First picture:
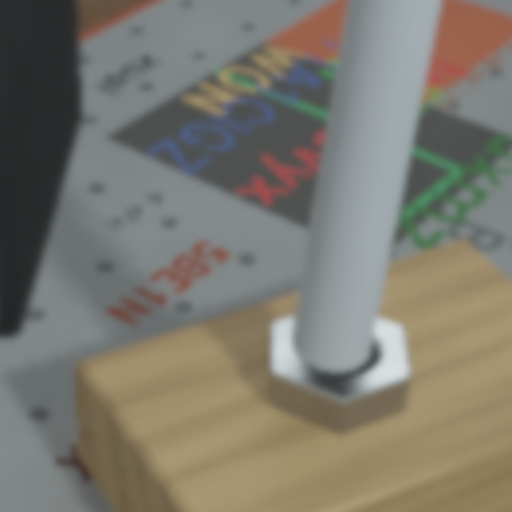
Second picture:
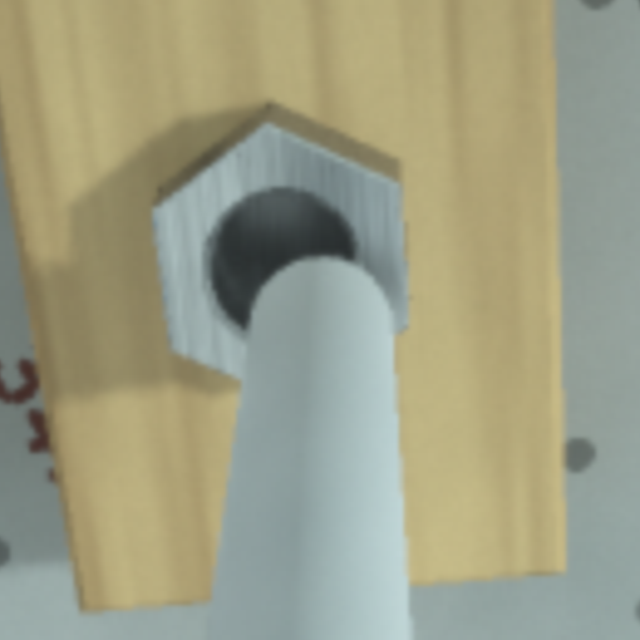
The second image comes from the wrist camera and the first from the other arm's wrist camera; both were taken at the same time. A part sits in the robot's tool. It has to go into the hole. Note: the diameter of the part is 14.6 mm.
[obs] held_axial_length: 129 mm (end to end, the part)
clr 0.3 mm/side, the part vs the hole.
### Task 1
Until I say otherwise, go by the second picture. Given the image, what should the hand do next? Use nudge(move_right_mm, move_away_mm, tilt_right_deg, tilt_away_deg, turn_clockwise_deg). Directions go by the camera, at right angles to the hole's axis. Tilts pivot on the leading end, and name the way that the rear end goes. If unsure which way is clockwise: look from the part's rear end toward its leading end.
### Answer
nudge(-4.7, -3.9, -1, 5, 0)
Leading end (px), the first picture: (330, 345)
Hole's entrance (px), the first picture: (339, 348)
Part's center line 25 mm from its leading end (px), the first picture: (351, 232)
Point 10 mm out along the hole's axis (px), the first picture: (343, 305)
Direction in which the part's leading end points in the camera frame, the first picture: [-0.10, 0.84, 0.53]
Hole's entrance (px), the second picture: (281, 271)
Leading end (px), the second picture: (320, 330)
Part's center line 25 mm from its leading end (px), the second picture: (317, 404)
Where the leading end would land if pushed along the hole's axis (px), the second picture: (322, 313)
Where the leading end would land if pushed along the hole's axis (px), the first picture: (328, 367)
